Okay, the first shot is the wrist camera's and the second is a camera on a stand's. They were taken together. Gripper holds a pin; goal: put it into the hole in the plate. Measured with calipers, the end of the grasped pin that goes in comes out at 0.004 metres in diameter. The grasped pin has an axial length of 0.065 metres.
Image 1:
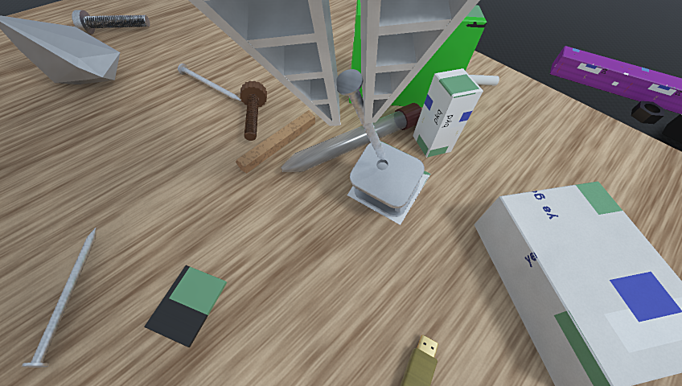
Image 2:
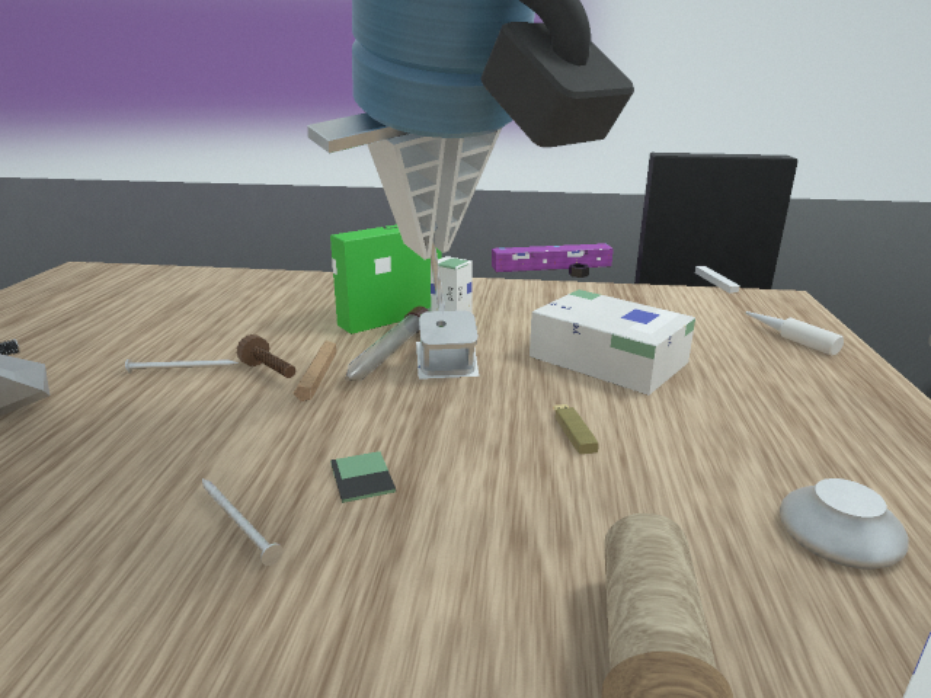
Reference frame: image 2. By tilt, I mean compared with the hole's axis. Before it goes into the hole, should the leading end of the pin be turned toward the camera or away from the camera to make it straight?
toward
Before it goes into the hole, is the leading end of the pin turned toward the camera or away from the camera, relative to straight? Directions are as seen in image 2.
away
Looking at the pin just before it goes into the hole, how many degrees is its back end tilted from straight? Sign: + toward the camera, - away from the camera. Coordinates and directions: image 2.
+5°
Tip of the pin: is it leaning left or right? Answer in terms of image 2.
Right.
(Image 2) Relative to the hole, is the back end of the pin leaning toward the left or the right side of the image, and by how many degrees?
Toward the left side, 7 degrees
